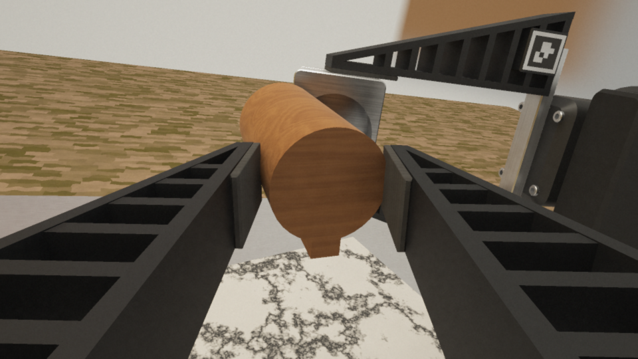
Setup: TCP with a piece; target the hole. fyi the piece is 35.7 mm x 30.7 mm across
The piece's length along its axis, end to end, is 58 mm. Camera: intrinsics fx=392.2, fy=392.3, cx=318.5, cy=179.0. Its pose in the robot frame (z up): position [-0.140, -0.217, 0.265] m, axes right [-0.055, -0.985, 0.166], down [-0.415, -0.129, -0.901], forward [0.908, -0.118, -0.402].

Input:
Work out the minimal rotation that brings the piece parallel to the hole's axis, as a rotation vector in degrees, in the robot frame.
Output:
[-1, 2, -18]
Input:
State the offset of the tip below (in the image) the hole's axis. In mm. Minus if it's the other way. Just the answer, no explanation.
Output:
-5
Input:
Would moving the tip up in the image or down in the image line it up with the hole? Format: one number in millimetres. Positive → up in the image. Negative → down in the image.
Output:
-5
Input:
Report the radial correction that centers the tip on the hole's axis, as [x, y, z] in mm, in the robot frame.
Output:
[-1.8, -20.1, -1.7]
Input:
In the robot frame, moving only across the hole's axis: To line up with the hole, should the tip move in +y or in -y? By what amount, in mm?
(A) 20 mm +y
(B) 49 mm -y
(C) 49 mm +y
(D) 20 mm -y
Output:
D
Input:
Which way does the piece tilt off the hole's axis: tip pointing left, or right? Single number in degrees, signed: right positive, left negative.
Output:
-18
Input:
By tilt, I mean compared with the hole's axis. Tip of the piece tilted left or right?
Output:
Left
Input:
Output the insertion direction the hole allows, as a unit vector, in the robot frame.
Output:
[0.99, -0.08, -0.09]
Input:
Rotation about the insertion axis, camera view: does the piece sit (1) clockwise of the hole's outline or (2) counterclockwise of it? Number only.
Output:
2
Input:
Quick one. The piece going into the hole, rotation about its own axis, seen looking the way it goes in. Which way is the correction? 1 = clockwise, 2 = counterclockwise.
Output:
1
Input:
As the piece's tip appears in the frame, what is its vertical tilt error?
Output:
Tip tilted up
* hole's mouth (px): (332, 133)
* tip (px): (281, 124)
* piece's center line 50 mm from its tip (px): (321, 175)
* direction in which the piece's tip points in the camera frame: [-0.30, -0.39, 0.87]
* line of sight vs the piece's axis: 20 degrees
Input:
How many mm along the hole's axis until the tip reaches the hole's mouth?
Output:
Unclear when looking along the axis: roughly 2 to 18 mm. A look from the side would help.
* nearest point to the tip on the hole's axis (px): (333, 137)
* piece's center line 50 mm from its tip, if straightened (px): (260, 161)
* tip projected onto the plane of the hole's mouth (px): (282, 120)
